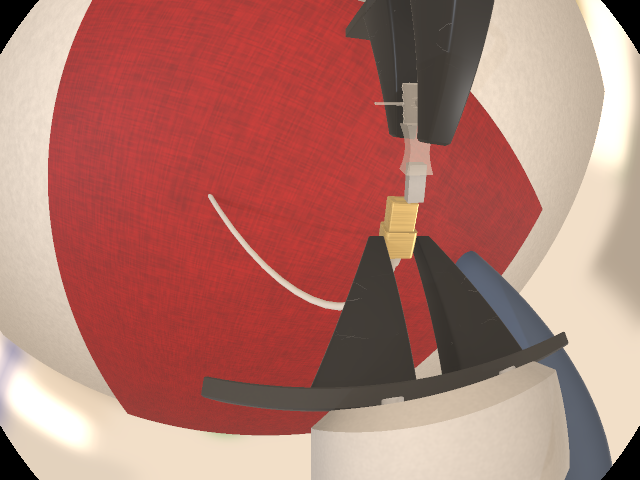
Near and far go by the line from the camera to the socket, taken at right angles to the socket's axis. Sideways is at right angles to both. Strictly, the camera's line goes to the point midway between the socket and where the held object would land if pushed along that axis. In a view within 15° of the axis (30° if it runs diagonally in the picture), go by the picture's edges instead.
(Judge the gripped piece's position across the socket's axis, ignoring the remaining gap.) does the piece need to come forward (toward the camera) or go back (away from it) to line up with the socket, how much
back, 6.6 mm

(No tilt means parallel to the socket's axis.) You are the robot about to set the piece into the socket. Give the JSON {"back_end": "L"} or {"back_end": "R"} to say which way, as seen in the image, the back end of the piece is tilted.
{"back_end": "L"}

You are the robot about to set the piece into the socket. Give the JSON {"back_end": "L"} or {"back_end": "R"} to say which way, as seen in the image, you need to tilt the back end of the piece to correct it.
{"back_end": "R"}

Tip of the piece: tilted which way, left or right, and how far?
3° to the right

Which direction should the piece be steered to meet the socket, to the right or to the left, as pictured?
It should be steered to the left.

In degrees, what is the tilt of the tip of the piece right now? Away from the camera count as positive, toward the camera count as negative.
+7°

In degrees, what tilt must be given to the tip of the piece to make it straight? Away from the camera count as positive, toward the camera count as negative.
-7°

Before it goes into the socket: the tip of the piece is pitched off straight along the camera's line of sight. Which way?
Away from the lens
